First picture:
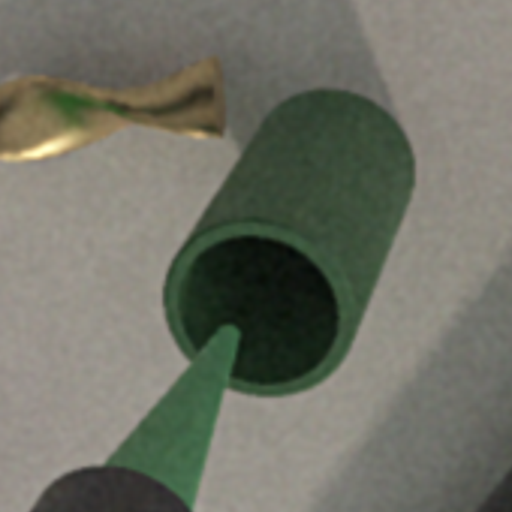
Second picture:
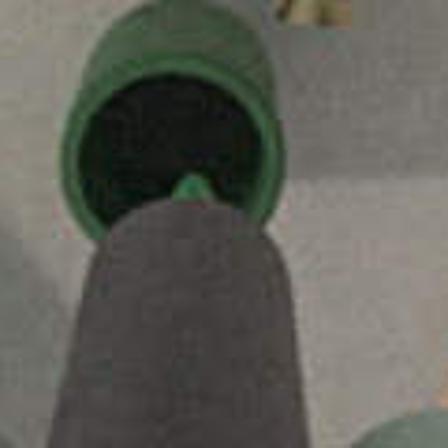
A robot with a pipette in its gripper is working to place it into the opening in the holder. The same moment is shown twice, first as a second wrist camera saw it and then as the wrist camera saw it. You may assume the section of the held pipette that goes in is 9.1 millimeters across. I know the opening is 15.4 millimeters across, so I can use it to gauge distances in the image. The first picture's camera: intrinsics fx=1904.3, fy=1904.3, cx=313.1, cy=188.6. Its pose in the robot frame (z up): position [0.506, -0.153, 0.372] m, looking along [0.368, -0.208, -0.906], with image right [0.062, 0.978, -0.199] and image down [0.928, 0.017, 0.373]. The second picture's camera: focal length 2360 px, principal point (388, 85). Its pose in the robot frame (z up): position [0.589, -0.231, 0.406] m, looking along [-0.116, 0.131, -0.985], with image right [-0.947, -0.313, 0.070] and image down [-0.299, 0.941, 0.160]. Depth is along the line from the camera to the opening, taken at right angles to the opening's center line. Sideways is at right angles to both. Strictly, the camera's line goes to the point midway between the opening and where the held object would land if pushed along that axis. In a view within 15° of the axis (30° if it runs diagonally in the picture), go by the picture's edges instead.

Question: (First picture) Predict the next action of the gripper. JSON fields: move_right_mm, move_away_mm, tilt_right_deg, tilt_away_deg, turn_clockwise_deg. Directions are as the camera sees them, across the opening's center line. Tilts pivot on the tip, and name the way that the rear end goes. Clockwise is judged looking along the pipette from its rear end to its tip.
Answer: {"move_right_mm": 1.3, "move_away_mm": 1.3, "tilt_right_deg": 0, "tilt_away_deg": 0, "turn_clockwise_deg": 0}
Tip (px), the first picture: (229, 334)
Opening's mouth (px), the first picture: (258, 311)
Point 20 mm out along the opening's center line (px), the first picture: (203, 415)
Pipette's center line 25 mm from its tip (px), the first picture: (152, 478)
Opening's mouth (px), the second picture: (172, 164)
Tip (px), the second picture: (193, 186)
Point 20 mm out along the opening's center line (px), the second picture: (166, 218)
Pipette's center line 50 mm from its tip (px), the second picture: (184, 369)
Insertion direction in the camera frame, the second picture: [-0.07, -0.16, 0.98]
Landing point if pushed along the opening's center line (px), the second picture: (194, 165)
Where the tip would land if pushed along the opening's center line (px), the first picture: (251, 293)

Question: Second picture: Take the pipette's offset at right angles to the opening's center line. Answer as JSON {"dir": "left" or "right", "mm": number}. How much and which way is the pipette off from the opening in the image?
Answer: {"dir": "right", "mm": 2}

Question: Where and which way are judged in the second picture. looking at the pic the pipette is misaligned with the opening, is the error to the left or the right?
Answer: to the right
